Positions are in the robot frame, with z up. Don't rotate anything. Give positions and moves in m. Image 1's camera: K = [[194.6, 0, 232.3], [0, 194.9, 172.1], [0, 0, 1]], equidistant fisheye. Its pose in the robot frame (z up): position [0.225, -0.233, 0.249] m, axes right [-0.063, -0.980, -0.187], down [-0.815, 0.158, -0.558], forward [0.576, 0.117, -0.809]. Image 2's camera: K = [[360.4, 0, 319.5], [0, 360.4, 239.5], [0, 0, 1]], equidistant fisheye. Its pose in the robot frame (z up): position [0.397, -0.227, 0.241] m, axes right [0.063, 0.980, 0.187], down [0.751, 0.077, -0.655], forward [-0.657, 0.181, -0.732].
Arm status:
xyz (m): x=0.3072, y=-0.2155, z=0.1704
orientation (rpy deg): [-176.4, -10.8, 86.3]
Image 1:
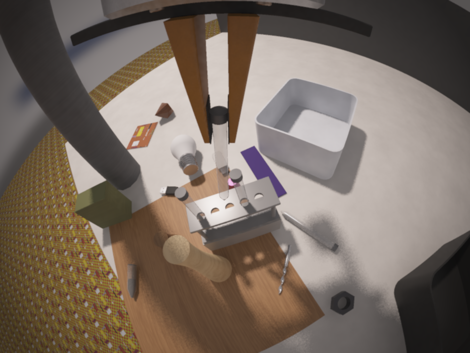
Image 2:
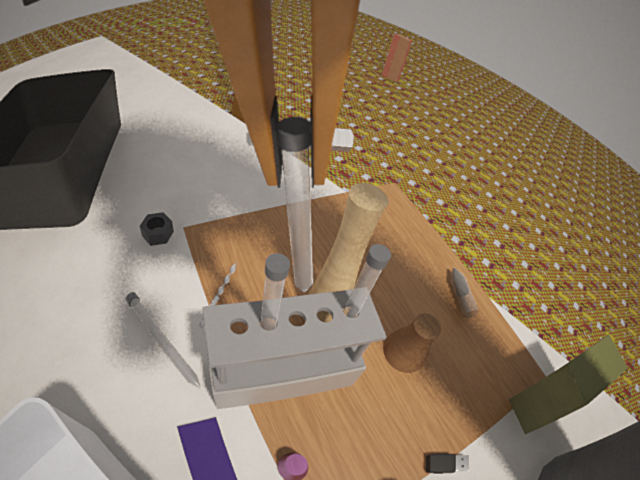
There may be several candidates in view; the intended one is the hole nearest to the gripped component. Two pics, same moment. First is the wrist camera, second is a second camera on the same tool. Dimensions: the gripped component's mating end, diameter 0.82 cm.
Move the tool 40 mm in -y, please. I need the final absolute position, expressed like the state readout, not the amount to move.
x=0.3072, y=-0.2555, z=0.1704
